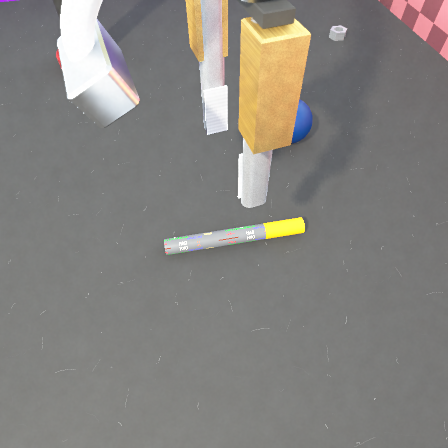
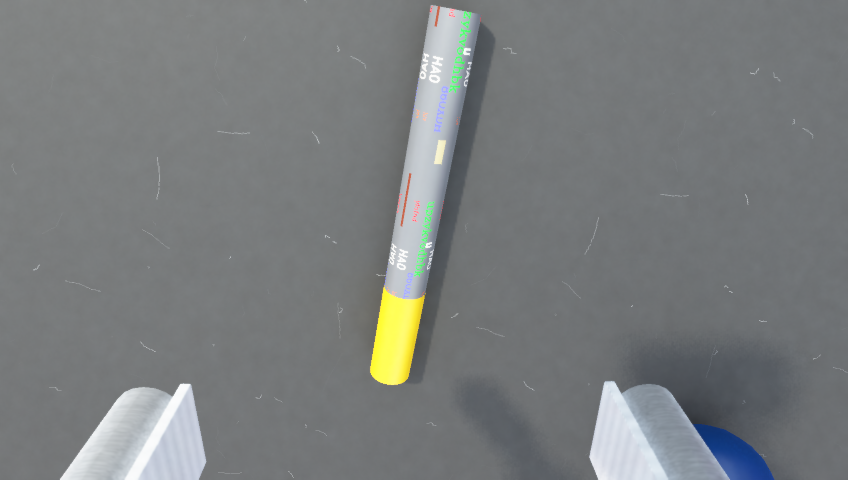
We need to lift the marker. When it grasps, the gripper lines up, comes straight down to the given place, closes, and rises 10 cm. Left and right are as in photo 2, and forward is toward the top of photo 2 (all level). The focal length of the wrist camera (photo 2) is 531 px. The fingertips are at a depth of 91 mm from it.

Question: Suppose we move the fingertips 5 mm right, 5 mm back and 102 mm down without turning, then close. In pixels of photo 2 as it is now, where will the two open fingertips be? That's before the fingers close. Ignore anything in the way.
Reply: [319, 222] and [513, 223]

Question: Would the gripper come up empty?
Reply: Yes.

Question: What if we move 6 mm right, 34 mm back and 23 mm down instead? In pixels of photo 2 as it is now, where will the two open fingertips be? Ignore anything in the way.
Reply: [284, 461] and [568, 458]

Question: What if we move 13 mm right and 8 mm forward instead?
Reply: [269, 385] and [675, 382]

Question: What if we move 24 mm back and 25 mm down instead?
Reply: [256, 423] and [546, 420]
